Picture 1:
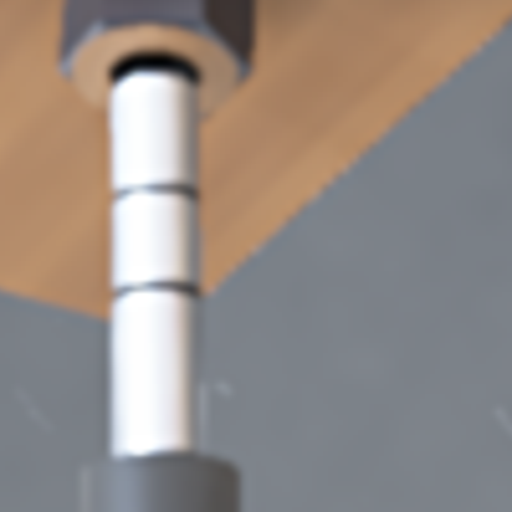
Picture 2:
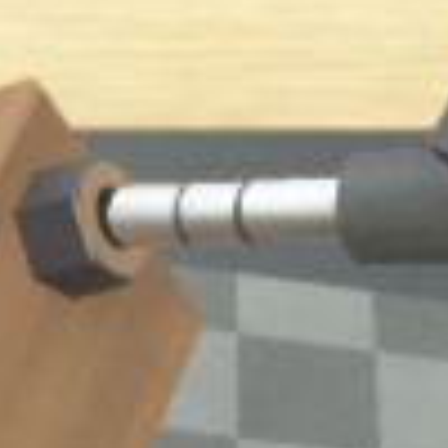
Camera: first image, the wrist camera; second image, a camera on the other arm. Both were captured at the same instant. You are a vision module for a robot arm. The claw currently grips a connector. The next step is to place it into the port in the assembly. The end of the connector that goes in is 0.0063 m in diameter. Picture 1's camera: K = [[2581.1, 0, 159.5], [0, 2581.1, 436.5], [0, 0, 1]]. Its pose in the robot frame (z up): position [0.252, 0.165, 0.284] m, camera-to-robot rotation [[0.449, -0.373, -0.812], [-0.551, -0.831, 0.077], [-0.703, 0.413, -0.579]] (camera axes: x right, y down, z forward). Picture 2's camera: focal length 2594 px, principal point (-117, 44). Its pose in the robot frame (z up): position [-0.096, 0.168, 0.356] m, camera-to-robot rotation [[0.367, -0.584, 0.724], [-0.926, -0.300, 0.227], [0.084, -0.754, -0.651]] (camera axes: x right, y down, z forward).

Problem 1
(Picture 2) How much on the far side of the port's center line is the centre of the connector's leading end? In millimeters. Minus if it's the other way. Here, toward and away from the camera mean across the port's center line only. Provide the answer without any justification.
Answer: 0
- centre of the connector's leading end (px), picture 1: (156, 82)
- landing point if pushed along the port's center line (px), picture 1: (156, 75)

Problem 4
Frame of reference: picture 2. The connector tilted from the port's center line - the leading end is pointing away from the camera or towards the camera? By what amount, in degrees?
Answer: 3.1° away

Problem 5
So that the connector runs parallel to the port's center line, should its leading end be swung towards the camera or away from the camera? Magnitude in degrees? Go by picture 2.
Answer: 3.1° towards
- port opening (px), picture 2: (114, 218)
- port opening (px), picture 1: (155, 75)
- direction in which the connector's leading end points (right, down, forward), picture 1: [-0.01, -0.97, 0.25]
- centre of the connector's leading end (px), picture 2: (119, 217)
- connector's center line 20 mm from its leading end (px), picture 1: (159, 338)
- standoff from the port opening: 1 mm

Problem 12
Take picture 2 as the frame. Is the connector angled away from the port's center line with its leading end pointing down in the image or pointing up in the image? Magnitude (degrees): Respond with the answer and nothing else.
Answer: 11.5° up

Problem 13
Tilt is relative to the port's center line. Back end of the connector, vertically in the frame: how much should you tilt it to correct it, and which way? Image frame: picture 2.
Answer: 11.5°, up
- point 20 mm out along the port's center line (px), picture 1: (141, 309)
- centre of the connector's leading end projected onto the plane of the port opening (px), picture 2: (115, 218)
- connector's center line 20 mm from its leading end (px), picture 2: (278, 211)
